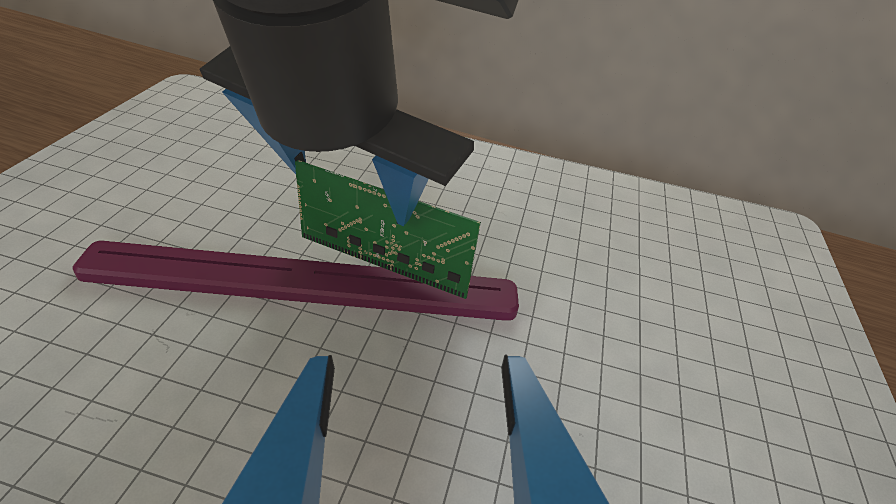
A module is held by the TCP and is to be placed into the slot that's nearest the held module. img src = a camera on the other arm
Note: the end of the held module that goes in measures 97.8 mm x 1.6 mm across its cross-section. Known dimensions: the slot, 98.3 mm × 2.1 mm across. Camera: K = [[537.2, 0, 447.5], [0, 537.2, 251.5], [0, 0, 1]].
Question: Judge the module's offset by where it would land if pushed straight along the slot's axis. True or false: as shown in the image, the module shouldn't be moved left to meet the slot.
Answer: True

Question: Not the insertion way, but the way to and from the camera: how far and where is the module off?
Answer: 7 mm too far from the camera

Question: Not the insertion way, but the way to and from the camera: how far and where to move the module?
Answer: 7 mm closer to the camera

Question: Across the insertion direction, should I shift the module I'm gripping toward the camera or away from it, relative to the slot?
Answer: I should shift it toward the camera.

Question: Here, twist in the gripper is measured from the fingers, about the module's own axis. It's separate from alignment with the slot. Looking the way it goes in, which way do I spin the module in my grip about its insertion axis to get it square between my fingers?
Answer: Clockwise

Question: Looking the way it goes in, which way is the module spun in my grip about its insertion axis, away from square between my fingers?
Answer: Counterclockwise

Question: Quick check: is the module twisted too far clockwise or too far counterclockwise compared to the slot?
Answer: clockwise
